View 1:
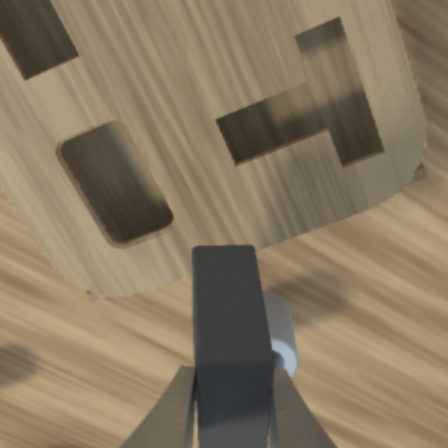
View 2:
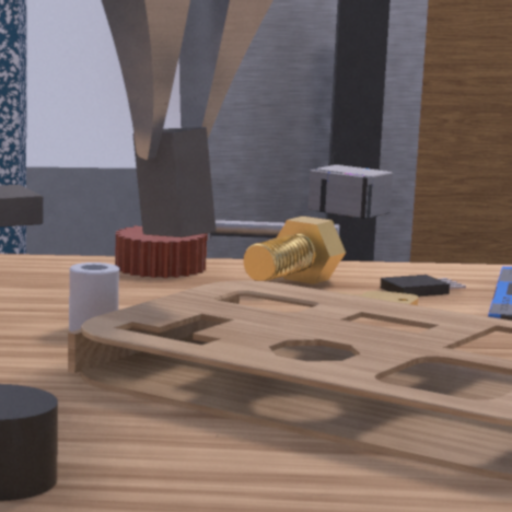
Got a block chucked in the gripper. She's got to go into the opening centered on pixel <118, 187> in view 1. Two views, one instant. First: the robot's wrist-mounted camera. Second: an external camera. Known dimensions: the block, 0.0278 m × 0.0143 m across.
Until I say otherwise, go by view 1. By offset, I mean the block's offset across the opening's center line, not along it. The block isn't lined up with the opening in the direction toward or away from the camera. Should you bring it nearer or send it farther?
Nearer
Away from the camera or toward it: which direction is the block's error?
Away from the camera.
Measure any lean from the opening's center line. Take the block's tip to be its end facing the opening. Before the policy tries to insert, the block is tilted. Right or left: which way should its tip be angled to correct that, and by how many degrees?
Right, 5 degrees
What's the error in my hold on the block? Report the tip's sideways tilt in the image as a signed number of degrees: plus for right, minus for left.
-5°
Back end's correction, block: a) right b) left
b
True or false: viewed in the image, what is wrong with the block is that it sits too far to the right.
True
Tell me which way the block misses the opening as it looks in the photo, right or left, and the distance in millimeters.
Right, 29 millimeters
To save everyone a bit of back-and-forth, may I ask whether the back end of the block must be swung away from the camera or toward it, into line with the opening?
Toward
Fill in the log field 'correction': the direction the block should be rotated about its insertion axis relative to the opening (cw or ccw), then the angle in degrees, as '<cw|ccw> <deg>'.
ccw 24
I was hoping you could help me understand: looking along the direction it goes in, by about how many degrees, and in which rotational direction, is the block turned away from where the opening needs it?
24° clockwise
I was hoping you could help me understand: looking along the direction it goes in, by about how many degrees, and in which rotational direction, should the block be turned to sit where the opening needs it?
24° counterclockwise
